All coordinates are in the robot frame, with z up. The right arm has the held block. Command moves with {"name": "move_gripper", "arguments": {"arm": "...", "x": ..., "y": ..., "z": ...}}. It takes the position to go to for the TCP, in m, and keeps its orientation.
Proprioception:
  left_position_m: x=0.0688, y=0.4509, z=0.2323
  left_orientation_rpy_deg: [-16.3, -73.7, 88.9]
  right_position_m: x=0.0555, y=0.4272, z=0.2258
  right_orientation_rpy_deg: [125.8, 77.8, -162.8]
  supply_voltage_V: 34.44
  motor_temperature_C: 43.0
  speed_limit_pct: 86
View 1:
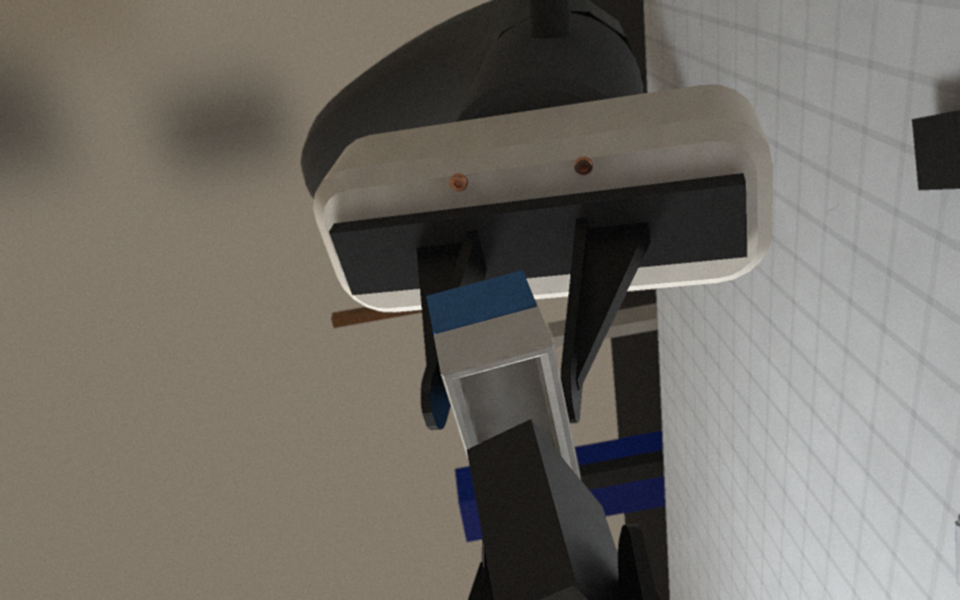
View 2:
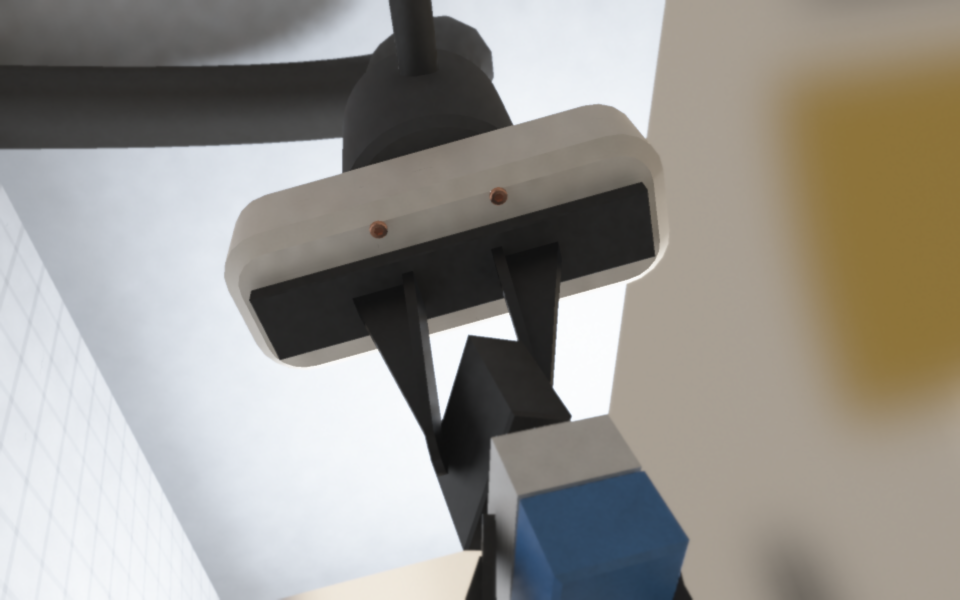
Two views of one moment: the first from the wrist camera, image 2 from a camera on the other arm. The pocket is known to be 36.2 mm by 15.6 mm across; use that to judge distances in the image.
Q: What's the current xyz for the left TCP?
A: x=0.0688, y=0.4509, z=0.2323
